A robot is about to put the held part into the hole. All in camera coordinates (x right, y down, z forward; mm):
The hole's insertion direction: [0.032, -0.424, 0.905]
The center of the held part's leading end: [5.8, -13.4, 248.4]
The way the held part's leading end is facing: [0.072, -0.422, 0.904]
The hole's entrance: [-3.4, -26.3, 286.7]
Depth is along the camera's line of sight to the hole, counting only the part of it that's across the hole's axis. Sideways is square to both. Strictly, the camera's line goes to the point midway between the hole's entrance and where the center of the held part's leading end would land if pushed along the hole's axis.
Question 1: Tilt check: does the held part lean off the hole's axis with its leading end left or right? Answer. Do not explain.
right
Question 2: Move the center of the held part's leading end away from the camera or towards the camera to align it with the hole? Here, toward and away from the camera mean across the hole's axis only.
away
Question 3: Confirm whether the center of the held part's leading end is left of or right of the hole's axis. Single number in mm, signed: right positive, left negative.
10.0
